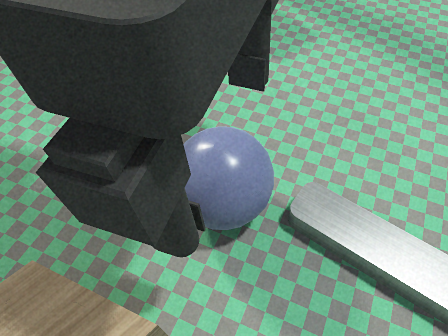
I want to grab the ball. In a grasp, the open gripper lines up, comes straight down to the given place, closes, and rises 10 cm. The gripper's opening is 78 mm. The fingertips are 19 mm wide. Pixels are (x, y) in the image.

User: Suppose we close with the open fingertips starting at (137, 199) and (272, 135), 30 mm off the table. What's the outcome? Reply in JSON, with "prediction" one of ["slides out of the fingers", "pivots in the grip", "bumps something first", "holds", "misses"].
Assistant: {"prediction": "holds"}
